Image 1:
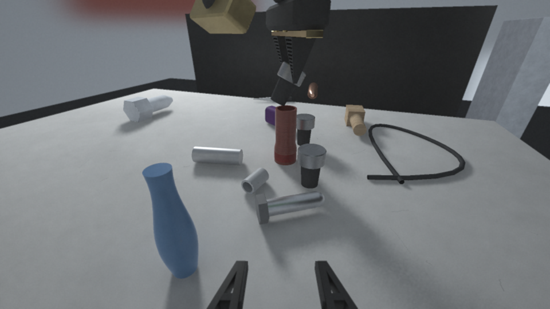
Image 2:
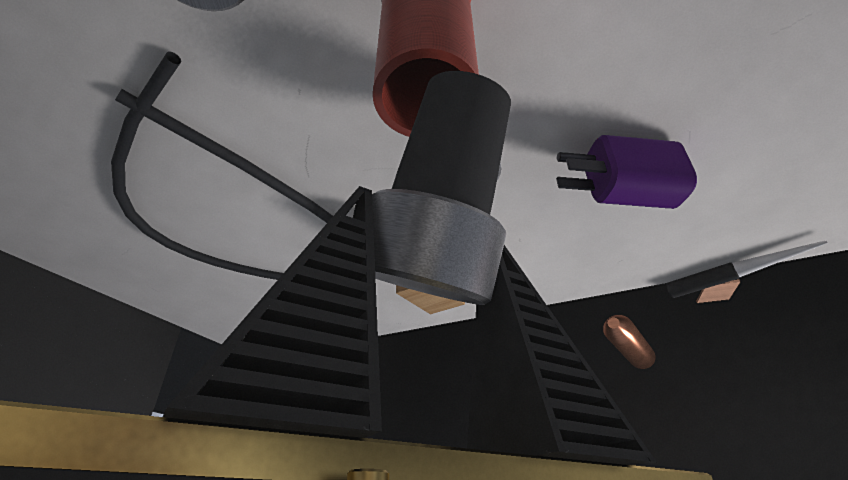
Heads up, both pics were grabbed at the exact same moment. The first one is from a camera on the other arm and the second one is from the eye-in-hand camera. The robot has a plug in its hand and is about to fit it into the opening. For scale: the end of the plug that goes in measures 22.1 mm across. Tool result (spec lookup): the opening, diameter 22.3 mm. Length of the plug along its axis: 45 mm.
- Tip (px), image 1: [277, 102]
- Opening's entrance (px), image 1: [286, 108]
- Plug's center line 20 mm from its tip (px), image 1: [284, 87]
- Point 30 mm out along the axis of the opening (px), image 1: [286, 83]
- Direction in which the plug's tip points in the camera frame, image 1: [-0.46, 0.83, 0.32]
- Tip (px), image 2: [468, 96]
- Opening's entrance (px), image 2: [426, 98]
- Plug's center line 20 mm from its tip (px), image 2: [447, 177]
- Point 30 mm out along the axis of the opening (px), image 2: [427, 190]
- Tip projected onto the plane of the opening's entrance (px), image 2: [467, 78]
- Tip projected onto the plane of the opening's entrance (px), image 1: [277, 107]
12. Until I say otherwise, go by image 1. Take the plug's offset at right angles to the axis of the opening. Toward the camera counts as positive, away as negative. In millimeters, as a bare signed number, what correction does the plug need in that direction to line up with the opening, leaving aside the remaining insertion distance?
2.5
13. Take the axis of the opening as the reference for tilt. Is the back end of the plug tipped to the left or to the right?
right
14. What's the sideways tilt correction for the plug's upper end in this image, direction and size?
Left, 27°
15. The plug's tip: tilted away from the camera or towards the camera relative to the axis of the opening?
Towards
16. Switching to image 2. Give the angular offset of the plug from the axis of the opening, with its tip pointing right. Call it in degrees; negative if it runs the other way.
+17
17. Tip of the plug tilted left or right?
Right
